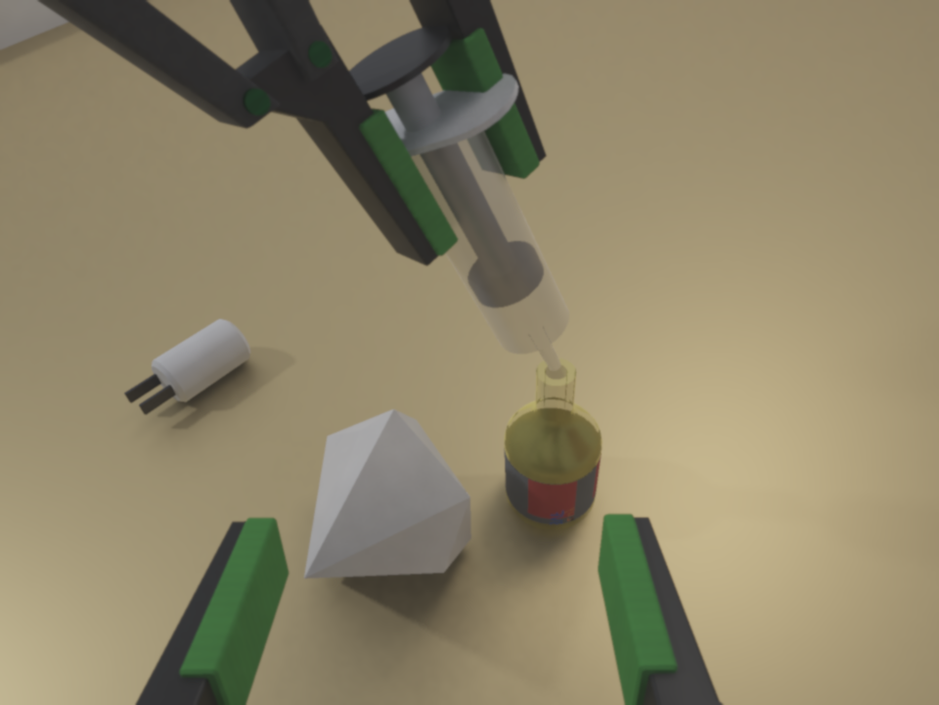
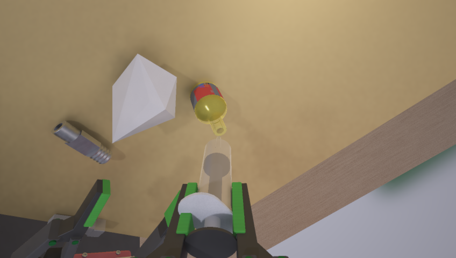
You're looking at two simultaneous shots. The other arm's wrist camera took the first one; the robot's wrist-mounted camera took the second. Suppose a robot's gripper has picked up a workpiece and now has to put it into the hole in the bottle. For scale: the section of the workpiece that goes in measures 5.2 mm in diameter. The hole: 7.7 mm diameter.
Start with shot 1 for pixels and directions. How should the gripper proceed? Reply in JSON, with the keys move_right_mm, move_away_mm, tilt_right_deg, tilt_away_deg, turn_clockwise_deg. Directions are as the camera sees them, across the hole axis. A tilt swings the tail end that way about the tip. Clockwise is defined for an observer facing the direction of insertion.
{"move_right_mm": 0.5, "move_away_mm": 4.2, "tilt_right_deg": 21, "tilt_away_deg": 5, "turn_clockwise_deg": 0}
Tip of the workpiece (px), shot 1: (554, 365)
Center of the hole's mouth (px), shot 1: (556, 371)
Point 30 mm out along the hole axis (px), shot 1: (559, 302)
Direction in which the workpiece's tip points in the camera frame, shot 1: [0.41, 0.65, 0.64]
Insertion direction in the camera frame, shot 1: [0.04, 0.74, 0.68]
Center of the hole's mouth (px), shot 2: (220, 130)
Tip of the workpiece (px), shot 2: (218, 137)
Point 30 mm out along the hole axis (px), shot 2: (229, 152)
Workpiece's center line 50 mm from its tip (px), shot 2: (216, 172)
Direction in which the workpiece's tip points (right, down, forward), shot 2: [0.00, -0.50, 0.87]
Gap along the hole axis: 0.68 cm
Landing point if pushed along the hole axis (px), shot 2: (216, 133)
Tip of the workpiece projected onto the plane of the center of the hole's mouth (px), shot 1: (554, 380)

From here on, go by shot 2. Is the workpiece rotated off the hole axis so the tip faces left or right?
Right

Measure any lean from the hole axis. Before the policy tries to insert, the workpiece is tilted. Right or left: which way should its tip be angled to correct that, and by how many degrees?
Left, 14 degrees
